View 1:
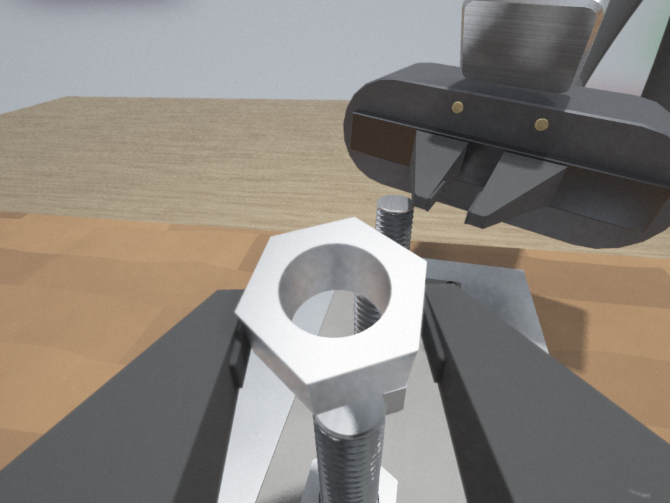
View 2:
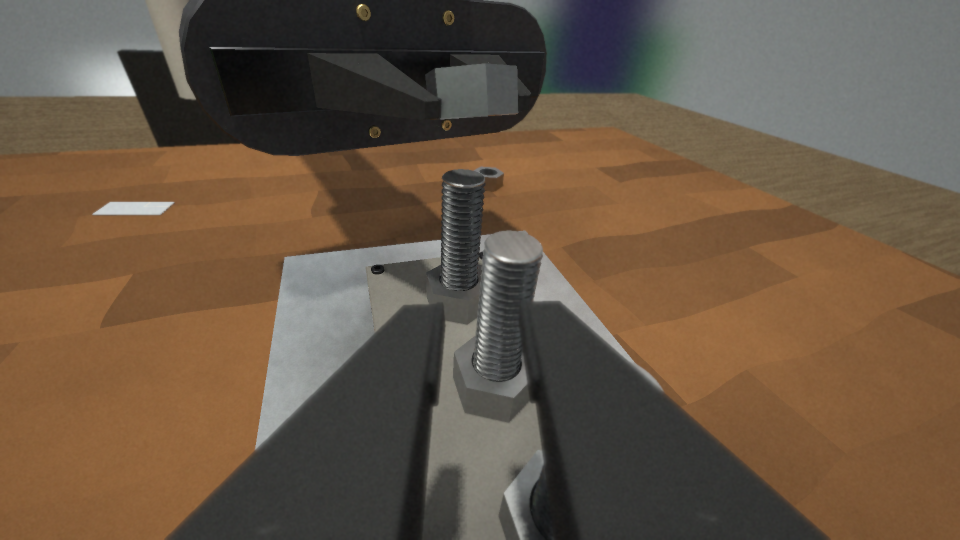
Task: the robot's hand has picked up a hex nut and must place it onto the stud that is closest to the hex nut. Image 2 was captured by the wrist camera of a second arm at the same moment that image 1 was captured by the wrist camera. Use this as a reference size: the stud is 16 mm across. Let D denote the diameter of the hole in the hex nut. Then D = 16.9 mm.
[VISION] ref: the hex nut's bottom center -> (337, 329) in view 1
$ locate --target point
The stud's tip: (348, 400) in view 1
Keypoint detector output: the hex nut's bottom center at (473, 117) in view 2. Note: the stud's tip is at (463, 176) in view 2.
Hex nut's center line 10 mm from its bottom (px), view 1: (335, 299)
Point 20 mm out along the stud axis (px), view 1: (348, 333)
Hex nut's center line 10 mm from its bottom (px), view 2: (470, 83)
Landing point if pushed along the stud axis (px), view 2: (469, 176)
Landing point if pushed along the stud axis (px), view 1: (339, 398)
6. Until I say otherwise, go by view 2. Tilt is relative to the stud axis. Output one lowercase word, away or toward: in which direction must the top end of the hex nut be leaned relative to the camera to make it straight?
toward
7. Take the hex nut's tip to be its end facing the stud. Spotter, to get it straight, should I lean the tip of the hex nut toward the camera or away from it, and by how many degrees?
Away from the camera, 13°
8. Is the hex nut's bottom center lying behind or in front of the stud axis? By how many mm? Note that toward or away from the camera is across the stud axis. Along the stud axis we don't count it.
0.6 mm behind
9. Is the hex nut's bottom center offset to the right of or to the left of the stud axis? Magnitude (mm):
2.0 mm right
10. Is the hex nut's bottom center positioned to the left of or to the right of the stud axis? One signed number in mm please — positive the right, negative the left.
+2.0
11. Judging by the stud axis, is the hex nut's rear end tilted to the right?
No
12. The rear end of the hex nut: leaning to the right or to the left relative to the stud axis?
Left
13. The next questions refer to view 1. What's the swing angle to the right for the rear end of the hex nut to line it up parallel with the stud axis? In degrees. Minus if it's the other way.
0
